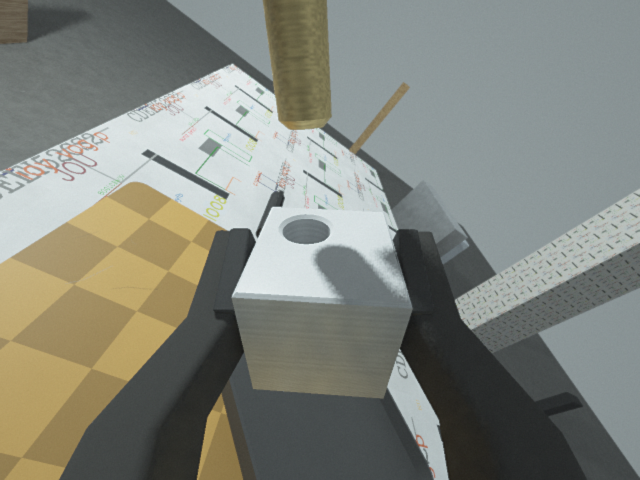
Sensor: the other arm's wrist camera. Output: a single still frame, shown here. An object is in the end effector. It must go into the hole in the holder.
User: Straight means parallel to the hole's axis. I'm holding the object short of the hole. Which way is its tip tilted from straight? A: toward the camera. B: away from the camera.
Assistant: A
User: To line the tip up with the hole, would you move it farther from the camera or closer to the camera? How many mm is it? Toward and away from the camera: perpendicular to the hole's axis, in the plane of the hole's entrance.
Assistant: 1.7 mm closer
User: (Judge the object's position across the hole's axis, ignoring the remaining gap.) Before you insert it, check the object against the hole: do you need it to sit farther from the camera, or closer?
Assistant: Closer
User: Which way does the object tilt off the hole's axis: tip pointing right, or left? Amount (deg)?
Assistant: 5° right
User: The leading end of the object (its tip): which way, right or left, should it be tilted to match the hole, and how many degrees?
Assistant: Left, 5°
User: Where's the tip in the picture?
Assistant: (305, 127)
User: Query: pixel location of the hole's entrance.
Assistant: (306, 227)
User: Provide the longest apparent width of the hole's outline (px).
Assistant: 48
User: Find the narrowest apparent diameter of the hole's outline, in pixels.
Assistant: 26
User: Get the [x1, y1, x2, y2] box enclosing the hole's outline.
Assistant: [282, 215, 330, 241]
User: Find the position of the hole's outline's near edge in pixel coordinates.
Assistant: (306, 241)
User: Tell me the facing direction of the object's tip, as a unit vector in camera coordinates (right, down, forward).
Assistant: [0.07, 0.88, 0.47]
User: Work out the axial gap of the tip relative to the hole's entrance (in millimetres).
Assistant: 27.1
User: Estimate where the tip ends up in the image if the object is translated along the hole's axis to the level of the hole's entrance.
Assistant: (306, 224)
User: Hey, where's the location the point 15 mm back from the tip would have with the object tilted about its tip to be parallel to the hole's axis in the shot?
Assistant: (305, 50)
